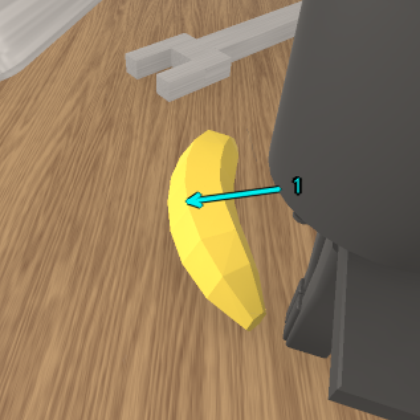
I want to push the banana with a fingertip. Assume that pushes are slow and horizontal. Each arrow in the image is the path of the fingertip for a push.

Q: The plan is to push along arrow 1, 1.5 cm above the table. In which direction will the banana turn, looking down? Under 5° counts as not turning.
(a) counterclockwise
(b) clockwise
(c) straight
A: a
